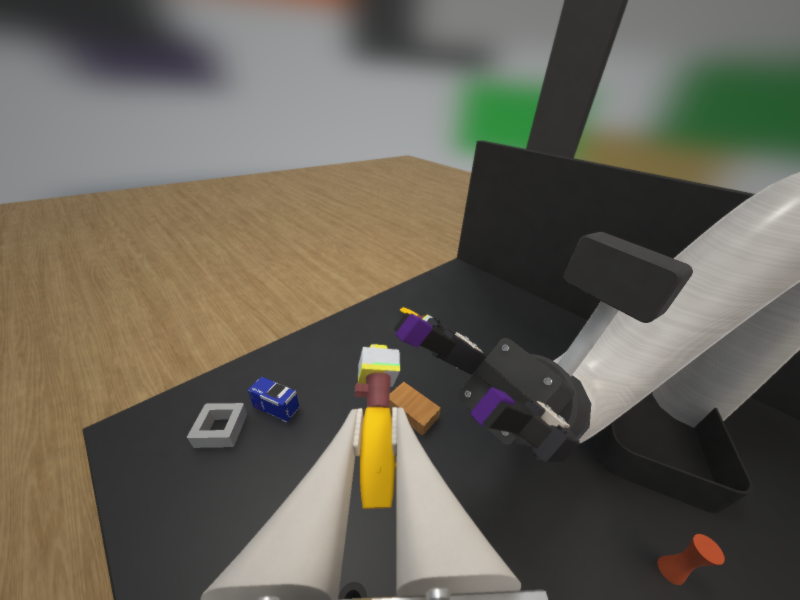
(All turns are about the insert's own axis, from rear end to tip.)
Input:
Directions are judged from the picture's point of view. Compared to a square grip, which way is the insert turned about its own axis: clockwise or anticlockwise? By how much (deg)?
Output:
14° clockwise

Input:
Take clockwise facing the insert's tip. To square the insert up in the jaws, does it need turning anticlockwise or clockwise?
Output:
clockwise

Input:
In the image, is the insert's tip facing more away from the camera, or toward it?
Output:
away

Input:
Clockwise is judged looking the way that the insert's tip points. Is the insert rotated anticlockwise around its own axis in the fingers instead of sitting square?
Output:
no
